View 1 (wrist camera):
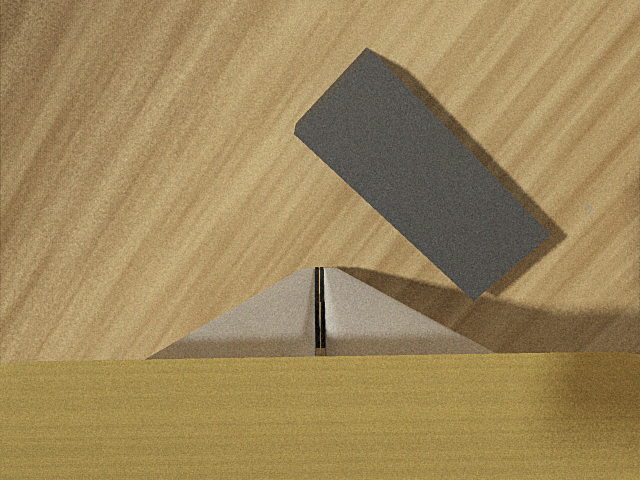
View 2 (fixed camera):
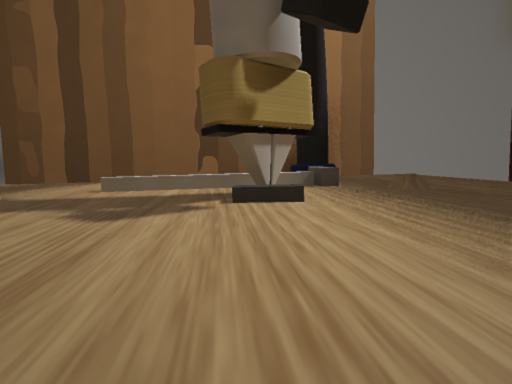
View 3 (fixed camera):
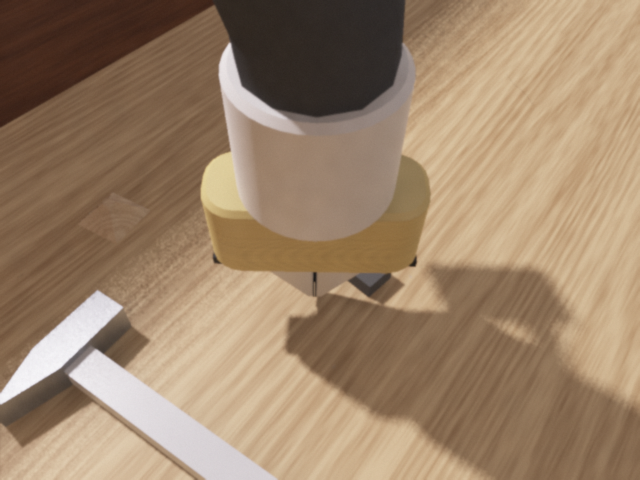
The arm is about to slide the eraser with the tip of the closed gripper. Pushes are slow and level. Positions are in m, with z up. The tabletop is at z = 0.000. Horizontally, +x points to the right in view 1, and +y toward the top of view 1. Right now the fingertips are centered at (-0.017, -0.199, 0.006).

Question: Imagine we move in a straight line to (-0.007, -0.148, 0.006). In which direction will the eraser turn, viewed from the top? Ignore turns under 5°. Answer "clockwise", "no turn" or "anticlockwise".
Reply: clockwise
